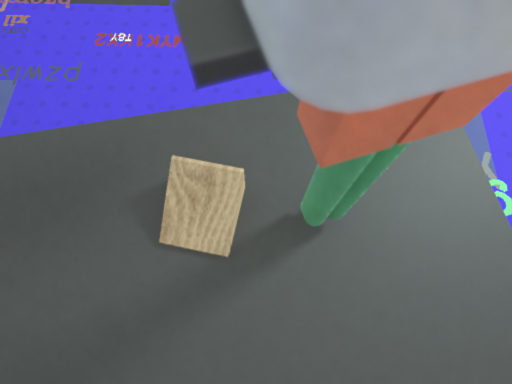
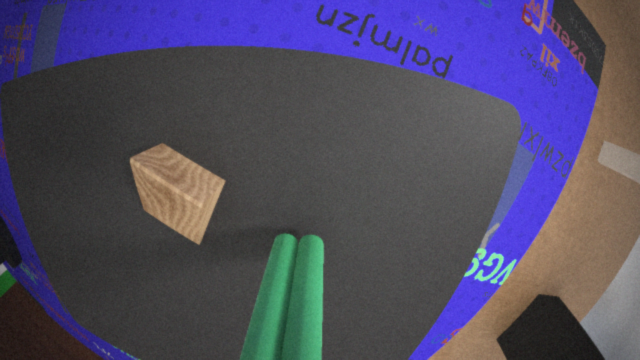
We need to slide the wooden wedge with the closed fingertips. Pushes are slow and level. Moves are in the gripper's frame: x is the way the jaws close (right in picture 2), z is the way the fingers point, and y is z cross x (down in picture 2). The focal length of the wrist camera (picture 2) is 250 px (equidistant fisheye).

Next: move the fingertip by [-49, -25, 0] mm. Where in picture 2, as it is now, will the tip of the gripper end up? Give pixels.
[191, 194]

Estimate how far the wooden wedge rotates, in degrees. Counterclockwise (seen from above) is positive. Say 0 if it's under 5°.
16
